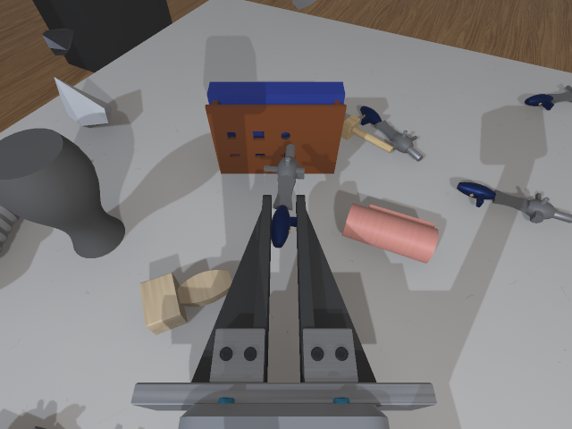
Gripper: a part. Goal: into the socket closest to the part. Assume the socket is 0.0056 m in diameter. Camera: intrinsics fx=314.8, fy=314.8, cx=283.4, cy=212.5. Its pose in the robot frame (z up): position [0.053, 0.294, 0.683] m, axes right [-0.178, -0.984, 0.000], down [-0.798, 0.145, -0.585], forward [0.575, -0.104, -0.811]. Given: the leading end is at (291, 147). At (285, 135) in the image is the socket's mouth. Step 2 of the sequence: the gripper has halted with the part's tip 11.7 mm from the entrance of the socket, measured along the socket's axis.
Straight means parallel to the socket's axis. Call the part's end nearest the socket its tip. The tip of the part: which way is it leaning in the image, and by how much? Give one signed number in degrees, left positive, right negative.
-6°
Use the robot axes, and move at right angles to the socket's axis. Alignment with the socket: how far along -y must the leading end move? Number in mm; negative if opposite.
-2.9
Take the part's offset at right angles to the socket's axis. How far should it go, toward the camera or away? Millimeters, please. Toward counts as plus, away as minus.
-1.9 mm
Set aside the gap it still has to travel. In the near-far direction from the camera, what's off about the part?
It's too near the camera.
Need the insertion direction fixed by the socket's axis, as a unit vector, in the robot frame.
[0.98, -0.18, 0.00]
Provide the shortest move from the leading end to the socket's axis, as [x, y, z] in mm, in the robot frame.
[0.5, 2.9, -1.9]
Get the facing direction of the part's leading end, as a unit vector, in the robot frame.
[0.96, -0.28, 0.01]
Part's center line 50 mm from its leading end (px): (281, 220)
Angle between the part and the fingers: 6 degrees
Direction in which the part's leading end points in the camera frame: [0.11, -0.81, 0.58]
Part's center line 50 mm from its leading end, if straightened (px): (292, 221)
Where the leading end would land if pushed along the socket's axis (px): (290, 133)
